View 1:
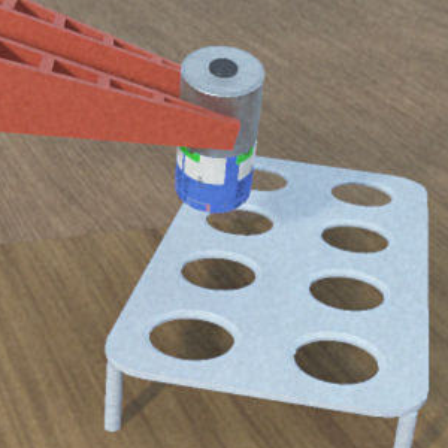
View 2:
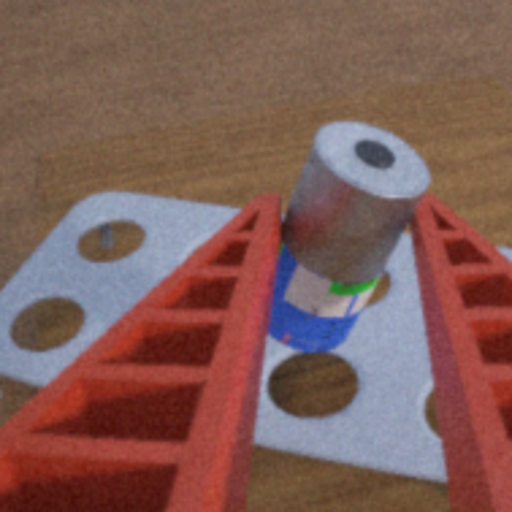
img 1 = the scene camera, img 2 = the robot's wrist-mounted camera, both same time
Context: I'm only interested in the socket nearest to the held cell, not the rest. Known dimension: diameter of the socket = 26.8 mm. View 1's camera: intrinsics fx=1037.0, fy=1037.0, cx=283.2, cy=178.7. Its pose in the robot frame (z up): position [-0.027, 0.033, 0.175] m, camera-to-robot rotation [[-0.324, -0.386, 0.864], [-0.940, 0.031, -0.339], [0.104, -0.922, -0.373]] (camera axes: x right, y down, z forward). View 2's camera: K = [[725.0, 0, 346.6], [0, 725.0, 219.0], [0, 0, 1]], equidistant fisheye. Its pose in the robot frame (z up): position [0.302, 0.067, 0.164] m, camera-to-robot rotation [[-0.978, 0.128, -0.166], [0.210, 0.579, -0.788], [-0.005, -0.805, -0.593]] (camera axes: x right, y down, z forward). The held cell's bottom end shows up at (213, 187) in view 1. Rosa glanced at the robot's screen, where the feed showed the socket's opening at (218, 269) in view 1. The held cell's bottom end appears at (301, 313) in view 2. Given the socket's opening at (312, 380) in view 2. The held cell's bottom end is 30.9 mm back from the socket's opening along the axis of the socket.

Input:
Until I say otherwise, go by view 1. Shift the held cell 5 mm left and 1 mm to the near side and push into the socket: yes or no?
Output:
No. That move goes the wrong way. Tilt the held cell's rear end 20 deg to the far side, pivoting on its tip. Move the held cell 5 mm right and 1 mm to the near side. Then guide it straight in.
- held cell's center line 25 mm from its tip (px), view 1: (217, 131)
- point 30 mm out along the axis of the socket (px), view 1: (226, 191)
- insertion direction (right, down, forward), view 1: [-0.10, 0.92, 0.37]
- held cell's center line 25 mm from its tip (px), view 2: (334, 241)
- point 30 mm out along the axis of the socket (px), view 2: (308, 303)
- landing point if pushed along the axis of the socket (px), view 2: (307, 392)
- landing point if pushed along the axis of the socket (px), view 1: (206, 267)
